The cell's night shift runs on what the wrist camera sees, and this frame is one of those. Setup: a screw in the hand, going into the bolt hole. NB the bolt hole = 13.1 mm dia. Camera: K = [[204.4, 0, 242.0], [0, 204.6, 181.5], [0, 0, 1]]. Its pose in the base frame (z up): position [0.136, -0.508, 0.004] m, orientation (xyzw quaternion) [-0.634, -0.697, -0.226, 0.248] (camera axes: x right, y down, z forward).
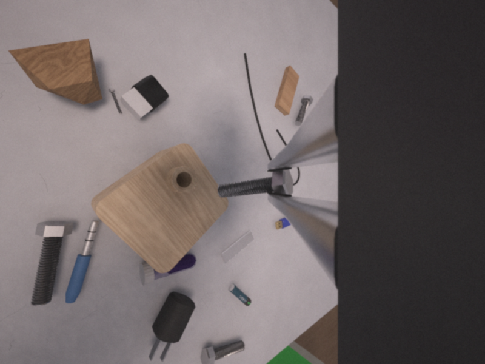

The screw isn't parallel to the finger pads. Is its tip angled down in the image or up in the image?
Down
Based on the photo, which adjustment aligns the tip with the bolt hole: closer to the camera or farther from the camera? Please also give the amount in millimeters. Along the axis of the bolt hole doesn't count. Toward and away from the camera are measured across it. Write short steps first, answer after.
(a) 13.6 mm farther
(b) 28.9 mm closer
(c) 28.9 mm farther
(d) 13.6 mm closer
Tip at (221, 190), bolt hole at (185, 179)
Gap along the axis ≈ 10.0 mm
Pushed straight in, it lands at (215, 190)
Its miss has a component of 30.3 px farther from the camera
Scale that way ≈ 1.05 px/mm
Offset = 30.3 / 1.05 = 28.9 mm
Answer: b
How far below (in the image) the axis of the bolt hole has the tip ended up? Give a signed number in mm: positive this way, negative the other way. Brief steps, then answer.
Tip at (221, 190), bolt hole at (185, 179)
Gap along the axis ≈ 10.0 mm
Pushed straight in, it lands at (215, 190)
Its miss has a component of 9.9 px down in the image
Scale that way ≈ 1.17 px/mm
Offset = 9.9 / 1.17 = 8.5 mm
Answer: +8.5
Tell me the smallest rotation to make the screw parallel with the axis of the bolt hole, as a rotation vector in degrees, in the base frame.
[18, 9, 0]
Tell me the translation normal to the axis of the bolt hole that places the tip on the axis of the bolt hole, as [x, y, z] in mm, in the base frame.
[-6.8, -29.2, 0.0]
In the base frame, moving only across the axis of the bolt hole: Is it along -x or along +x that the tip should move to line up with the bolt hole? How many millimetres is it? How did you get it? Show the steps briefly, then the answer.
Move down in the image ≈ -8.5 mm, along [1.00, 0.06, 0.00]
Move farther from the camera ≈ -28.8 mm, along [-0.06, 1.00, 0.00]
x: -8.5 × 1.0 + -28.8 × -0.06 = -6.8 mm
Answer: 6.8 mm -x
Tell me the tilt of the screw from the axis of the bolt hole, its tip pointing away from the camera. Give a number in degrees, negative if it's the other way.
-19
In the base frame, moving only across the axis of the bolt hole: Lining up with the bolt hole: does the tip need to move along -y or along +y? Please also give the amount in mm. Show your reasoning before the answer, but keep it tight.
Move down in the image ≈ -8.5 mm, along [1.00, 0.06, 0.00]
Move farther from the camera ≈ -28.8 mm, along [-0.06, 1.00, 0.00]
y: -8.5 × 0.06 + -28.8 × 1.0 = -29.3 mm
Answer: 29.3 mm -y
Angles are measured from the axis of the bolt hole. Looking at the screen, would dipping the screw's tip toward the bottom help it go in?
No
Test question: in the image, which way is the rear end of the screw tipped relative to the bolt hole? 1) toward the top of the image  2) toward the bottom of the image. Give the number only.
1
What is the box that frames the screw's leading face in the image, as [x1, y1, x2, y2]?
[217, 184, 225, 197]
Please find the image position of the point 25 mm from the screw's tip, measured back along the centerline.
(246, 187)
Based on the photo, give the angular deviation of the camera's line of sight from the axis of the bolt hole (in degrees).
24
